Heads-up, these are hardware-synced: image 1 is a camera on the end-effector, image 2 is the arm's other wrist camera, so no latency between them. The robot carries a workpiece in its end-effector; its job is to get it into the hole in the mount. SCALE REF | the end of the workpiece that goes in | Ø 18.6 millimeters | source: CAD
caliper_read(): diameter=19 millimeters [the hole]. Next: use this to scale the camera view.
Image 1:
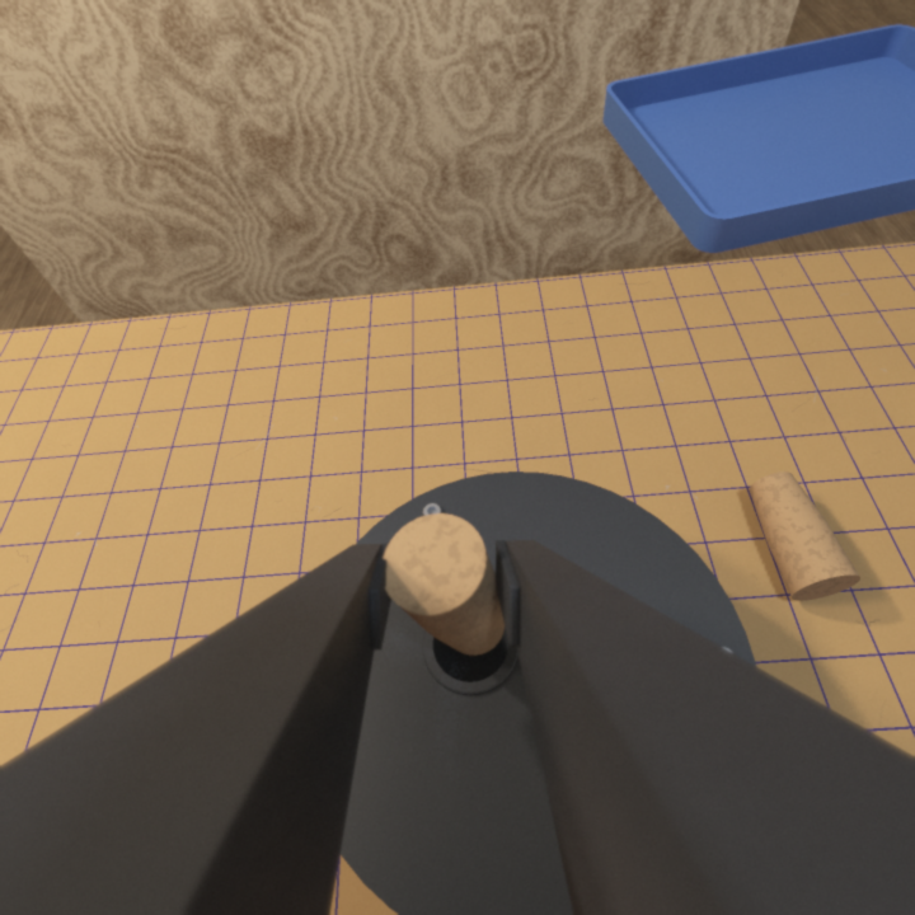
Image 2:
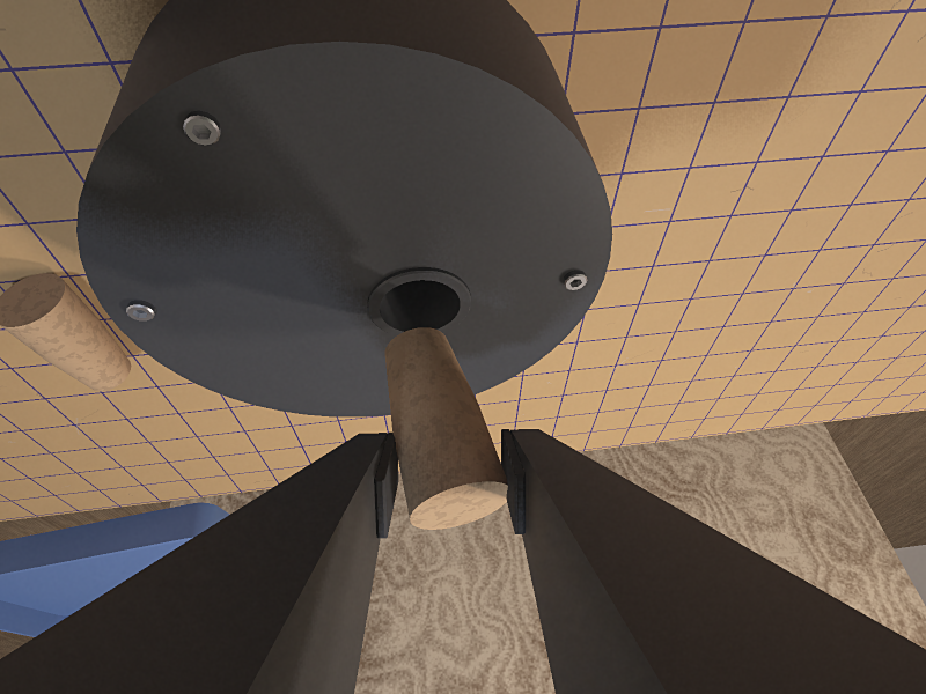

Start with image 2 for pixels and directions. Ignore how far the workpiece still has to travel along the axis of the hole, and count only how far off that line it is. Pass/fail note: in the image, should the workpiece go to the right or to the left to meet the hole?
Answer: To the right
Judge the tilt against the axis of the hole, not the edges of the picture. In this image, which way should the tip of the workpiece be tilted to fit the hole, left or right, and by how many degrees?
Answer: Right, 8.1 degrees
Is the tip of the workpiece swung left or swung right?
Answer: It's swung left.
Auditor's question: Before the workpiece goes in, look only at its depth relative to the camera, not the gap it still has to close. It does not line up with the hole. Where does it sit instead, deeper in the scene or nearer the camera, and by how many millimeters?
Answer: Deeper in the scene, 1.1 mm
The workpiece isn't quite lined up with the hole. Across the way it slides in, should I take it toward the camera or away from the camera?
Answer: toward
